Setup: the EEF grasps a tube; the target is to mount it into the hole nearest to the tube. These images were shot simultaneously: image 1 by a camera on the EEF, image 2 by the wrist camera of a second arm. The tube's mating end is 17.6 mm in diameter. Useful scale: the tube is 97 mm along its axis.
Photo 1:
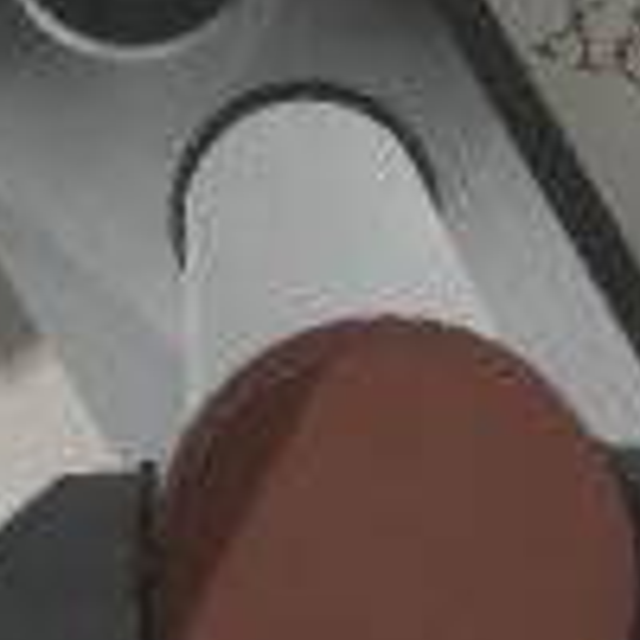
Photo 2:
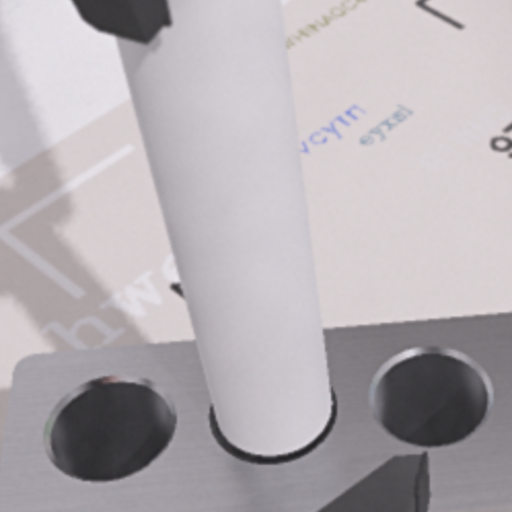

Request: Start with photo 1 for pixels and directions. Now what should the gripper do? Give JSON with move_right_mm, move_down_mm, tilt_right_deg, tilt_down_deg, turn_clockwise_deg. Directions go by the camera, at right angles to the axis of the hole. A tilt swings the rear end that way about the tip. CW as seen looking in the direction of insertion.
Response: {"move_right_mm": 0.0, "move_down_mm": -0.3, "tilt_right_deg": 0, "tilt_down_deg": 0, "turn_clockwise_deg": 0}
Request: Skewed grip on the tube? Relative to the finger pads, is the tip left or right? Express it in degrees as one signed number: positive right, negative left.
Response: 0
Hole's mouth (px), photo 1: (305, 214)
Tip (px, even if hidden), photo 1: (305, 218)
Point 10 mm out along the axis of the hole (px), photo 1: (310, 238)
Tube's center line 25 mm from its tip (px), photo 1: (321, 282)
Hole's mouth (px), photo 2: (273, 410)
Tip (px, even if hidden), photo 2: (275, 410)
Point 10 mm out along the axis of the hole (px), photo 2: (266, 372)
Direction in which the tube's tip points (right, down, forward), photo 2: [-0.04, 0.62, 0.78]
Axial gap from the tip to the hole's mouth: 0.2 mm
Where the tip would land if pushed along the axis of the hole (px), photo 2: (275, 411)
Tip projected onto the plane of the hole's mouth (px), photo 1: (305, 218)
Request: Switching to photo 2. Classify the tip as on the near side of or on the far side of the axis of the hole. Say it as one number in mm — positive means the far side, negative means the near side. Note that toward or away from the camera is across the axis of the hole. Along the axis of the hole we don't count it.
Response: -0.2
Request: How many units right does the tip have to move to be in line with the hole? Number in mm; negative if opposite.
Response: -0.2
